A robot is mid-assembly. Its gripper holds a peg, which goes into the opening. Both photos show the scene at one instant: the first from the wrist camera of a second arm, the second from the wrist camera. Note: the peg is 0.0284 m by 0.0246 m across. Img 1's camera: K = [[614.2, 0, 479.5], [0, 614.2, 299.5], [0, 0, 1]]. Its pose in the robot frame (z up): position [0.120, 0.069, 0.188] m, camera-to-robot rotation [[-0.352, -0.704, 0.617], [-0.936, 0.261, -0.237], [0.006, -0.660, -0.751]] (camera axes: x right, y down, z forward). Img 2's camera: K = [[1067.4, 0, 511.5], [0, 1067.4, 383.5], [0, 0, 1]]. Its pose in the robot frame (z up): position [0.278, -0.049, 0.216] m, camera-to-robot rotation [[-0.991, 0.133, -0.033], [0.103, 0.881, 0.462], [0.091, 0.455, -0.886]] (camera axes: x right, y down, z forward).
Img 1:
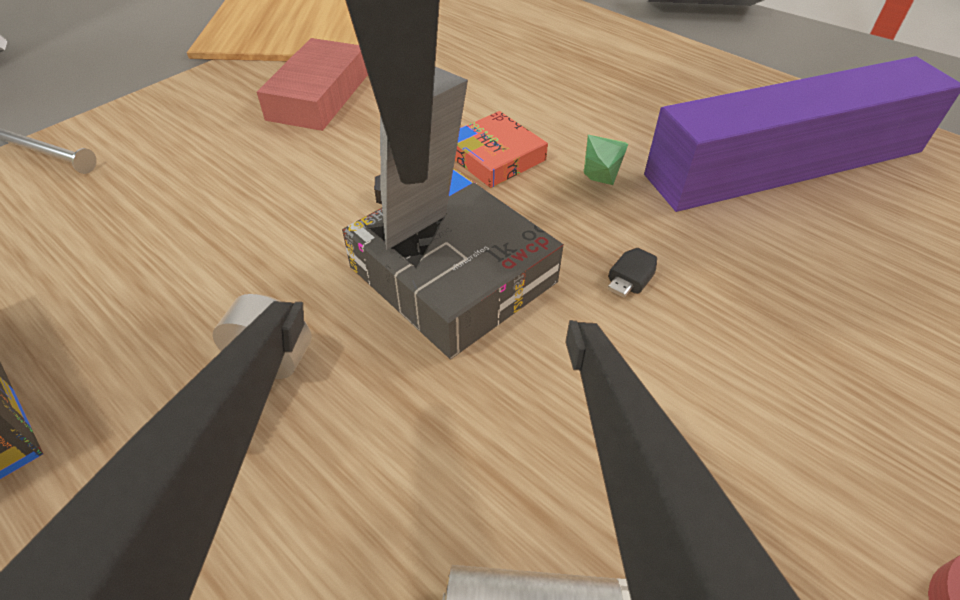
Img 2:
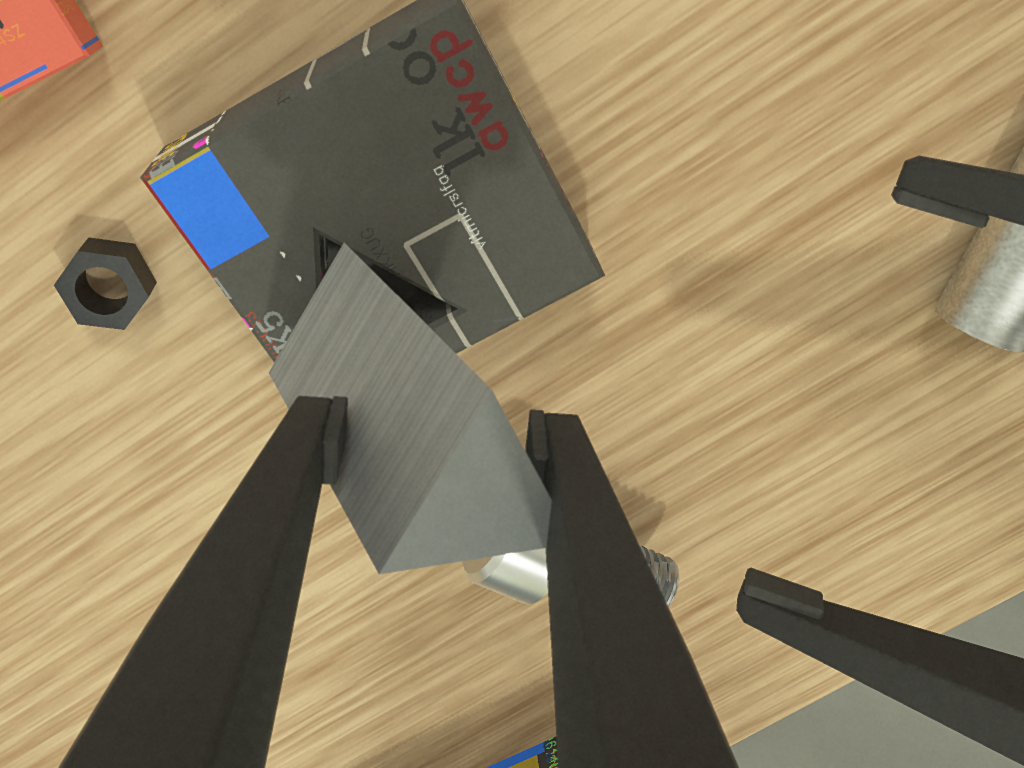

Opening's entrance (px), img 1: (409, 235)
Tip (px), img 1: (404, 217)
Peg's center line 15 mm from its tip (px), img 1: (405, 195)
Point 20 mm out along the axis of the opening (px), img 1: (405, 195)
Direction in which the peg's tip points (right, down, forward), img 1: [-0.14, 0.42, 0.90]
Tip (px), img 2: (343, 326)
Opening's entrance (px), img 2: (368, 310)
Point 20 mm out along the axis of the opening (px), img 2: (364, 355)
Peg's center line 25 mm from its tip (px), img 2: (380, 373)
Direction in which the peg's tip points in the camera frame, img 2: [-0.39, -0.37, 0.84]
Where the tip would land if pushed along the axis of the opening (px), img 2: (344, 315)
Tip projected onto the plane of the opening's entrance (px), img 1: (405, 228)

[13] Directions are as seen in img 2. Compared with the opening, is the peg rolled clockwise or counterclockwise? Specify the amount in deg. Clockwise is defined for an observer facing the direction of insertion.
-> 33 deg clockwise

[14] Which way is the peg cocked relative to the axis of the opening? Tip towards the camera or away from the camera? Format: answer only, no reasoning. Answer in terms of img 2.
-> Away

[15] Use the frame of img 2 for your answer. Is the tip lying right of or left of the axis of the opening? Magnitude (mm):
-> 4.4 mm left

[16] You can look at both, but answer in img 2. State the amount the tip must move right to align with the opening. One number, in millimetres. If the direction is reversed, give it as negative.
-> 4.4

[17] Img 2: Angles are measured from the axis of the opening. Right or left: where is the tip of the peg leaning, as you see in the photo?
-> left

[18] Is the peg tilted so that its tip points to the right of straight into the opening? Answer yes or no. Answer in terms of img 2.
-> no

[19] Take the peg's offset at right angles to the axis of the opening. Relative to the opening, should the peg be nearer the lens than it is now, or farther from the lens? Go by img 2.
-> Nearer

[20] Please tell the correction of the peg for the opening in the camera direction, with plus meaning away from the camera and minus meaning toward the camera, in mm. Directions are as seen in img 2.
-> -1.4 mm

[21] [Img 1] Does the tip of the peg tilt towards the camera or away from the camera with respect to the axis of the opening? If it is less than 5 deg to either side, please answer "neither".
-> Away

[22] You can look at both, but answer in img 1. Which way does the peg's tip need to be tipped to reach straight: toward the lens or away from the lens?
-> Toward the lens, by 17°.

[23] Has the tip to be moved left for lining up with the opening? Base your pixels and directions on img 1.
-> No

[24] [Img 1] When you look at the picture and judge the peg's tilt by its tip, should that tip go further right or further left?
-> The tip should go further right.
